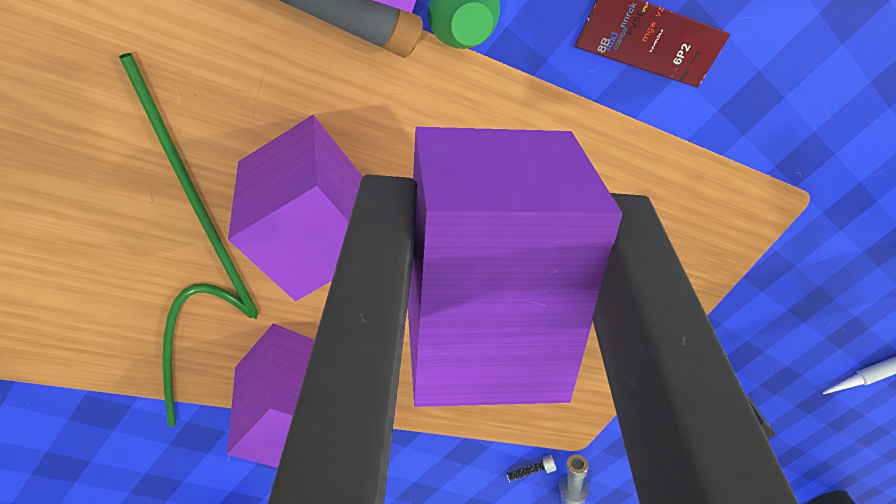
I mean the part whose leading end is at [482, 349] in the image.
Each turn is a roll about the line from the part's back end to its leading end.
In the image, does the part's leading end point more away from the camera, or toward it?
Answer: Away
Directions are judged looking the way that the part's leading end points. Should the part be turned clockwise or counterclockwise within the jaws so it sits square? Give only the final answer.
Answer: Clockwise
